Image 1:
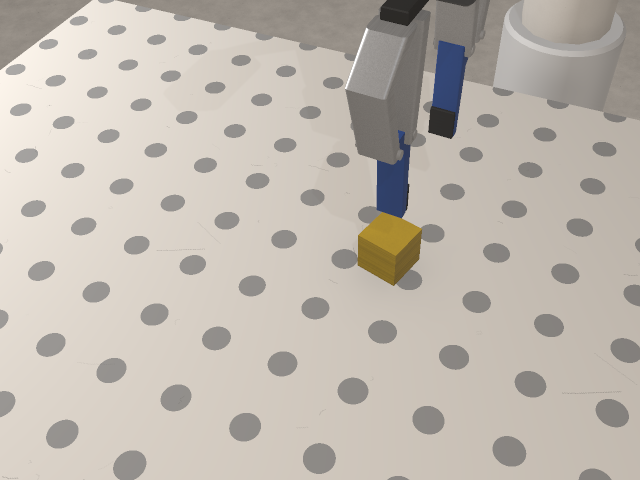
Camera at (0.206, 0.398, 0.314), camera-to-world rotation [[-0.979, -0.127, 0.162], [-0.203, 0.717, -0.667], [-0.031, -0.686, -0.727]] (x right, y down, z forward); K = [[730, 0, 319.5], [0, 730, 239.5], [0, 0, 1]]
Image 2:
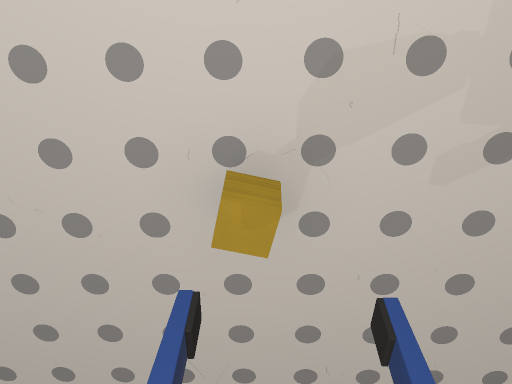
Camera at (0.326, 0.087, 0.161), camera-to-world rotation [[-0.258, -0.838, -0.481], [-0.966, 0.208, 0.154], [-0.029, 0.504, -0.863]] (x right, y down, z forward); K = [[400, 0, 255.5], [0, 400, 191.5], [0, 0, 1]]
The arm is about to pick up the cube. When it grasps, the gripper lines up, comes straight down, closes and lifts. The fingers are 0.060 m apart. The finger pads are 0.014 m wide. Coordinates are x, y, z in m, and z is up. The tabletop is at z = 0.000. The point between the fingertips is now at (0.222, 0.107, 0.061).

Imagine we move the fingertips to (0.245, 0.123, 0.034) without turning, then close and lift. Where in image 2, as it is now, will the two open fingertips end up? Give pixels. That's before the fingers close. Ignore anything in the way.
(150, 218) and (306, 223)

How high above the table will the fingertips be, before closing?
0.034 m

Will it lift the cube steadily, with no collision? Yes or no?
No

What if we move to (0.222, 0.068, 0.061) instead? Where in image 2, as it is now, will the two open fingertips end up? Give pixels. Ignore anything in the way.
(309, 286) and (490, 292)

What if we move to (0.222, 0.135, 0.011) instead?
(159, 235) and (287, 239)

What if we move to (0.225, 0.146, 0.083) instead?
(70, 371) and (261, 379)

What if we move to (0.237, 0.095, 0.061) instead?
(220, 266) and (404, 273)

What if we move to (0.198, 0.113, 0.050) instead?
(210, 328) and (358, 333)

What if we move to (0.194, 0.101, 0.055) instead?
(239, 341) and (393, 347)

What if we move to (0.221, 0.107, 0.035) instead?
(210, 259) and (359, 264)
